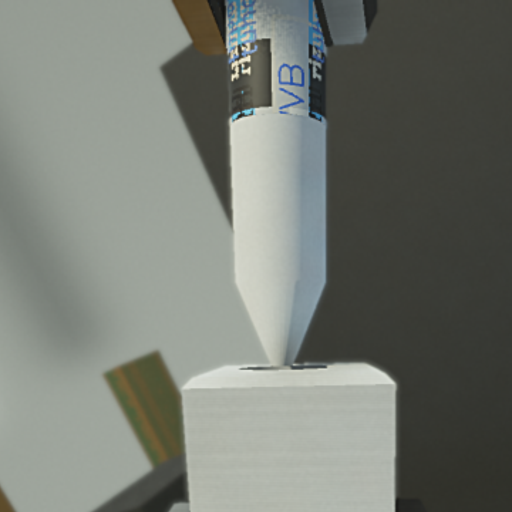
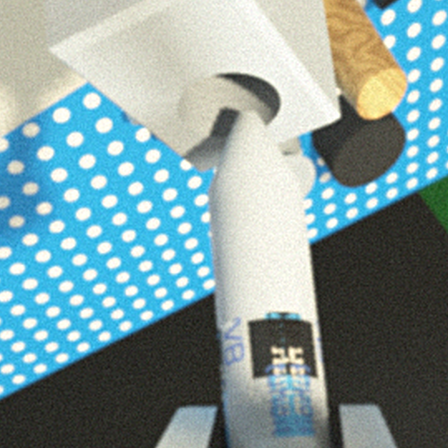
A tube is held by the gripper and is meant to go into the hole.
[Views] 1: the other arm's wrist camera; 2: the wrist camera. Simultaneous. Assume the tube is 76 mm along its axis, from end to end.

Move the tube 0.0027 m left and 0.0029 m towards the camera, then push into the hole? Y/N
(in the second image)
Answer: Yes. It's already straight, so go ahead.
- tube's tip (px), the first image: (281, 365)
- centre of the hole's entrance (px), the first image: (287, 367)
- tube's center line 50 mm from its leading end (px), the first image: (276, 41)
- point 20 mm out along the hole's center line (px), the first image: (283, 243)
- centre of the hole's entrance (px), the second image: (229, 107)
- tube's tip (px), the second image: (247, 117)
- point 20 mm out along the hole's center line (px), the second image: (242, 218)
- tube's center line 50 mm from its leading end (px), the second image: (275, 406)
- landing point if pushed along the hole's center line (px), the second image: (247, 116)
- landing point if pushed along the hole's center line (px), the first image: (281, 366)
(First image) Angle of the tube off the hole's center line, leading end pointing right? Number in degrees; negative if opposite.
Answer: -1
